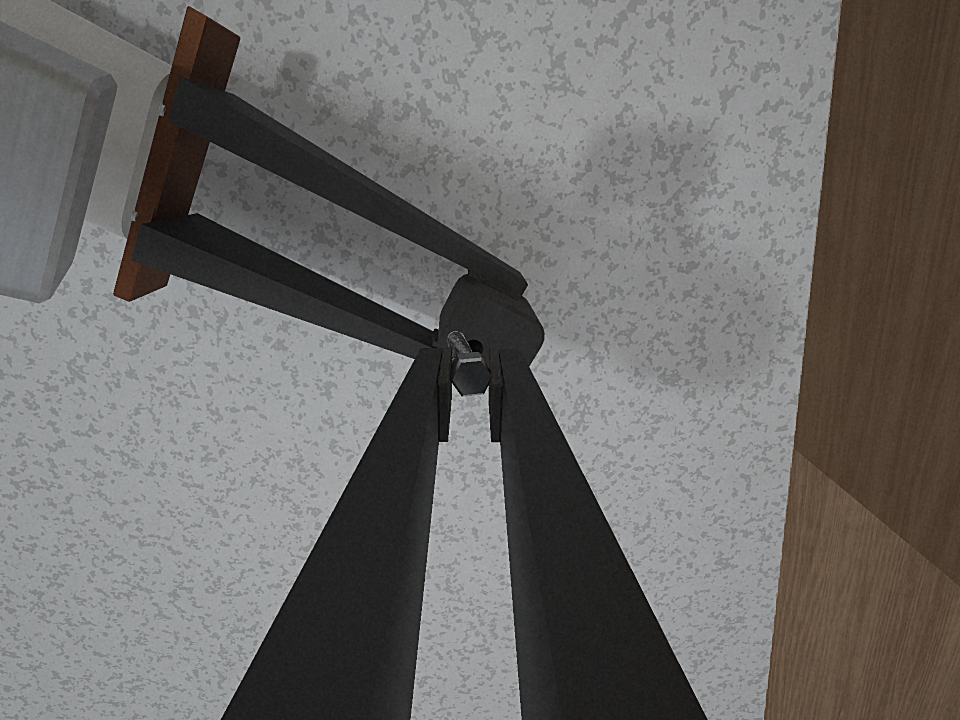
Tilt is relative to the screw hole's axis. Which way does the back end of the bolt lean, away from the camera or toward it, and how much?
Toward the camera, 6 degrees.

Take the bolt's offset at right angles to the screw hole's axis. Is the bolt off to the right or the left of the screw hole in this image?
The left

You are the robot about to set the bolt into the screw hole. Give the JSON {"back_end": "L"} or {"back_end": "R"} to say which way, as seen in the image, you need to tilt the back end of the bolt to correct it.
{"back_end": "L"}

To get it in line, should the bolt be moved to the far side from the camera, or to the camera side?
To the far side from the camera, 7 mm.

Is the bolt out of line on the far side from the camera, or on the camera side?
On the camera side, 7 mm.
